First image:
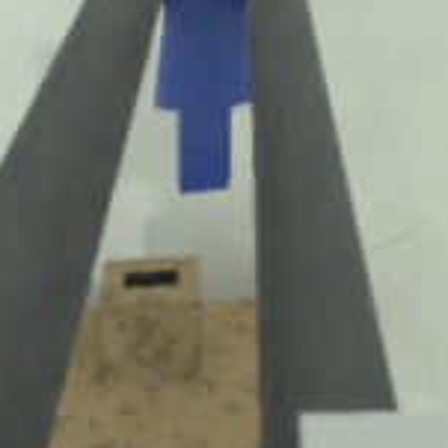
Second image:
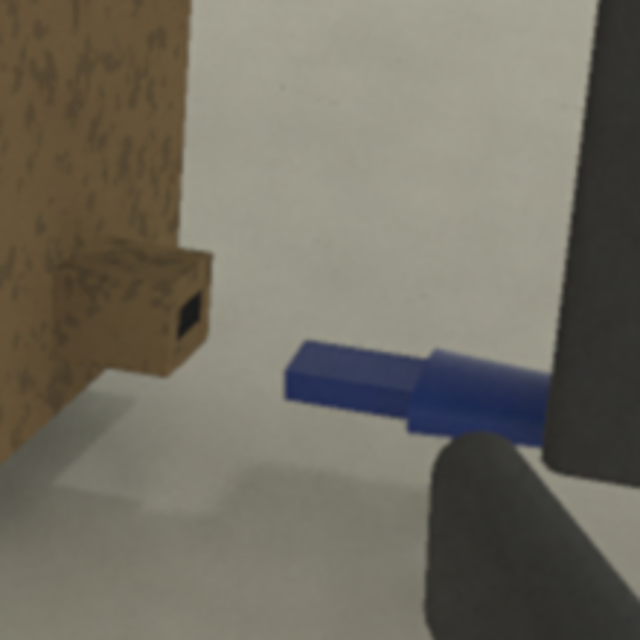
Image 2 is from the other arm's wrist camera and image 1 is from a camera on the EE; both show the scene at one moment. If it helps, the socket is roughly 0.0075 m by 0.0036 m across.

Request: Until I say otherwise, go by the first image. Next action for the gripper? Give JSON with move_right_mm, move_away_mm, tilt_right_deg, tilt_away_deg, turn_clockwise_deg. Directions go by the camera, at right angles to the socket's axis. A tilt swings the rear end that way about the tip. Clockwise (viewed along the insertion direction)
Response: {"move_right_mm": -7.0, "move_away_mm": -1.6, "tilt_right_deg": 0, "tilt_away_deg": 0, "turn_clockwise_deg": 7}
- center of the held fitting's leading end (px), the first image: (203, 186)
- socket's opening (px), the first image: (151, 279)
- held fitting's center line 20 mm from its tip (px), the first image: (205, 50)
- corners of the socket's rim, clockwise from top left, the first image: (124, 272), (177, 269), (178, 285), (123, 288)
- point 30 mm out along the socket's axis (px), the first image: (152, 75)
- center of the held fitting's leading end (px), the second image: (293, 369)
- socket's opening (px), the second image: (190, 314)
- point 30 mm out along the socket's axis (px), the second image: (485, 360)
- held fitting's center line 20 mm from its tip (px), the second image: (500, 402)
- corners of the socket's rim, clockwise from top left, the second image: (179, 308), (202, 286), (200, 320), (177, 342)
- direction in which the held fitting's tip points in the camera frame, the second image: [-0.95, -0.14, 0.29]
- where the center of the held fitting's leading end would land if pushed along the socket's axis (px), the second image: (166, 348)
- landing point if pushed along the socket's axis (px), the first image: (201, 270)
